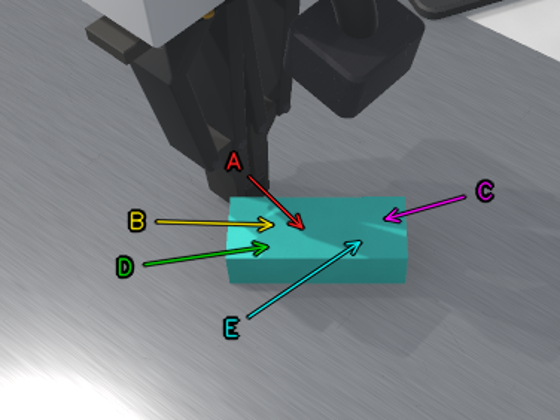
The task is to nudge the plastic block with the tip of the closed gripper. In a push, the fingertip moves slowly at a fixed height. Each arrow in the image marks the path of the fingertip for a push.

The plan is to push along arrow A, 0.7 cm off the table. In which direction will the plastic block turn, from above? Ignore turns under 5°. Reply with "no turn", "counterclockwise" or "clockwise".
counterclockwise
